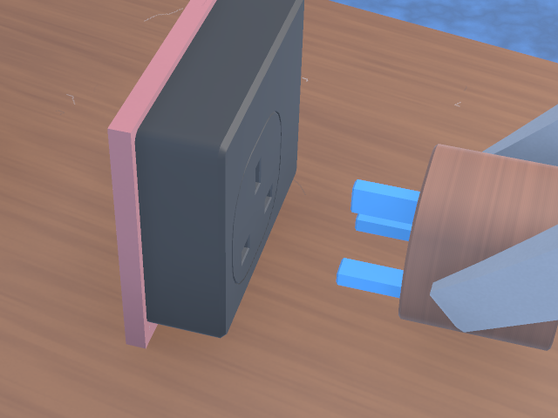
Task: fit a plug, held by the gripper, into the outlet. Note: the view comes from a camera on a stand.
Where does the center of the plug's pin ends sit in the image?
[350, 217]
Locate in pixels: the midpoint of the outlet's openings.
[257, 197]
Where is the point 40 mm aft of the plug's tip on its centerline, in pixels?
[502, 248]
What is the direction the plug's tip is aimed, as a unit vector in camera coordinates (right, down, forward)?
[-0.96, -0.20, 0.18]
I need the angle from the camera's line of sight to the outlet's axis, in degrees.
78 deg
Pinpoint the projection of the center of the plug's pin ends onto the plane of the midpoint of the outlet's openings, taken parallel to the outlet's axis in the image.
[257, 198]
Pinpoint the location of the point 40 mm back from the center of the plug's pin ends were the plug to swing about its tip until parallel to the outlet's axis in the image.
[502, 247]
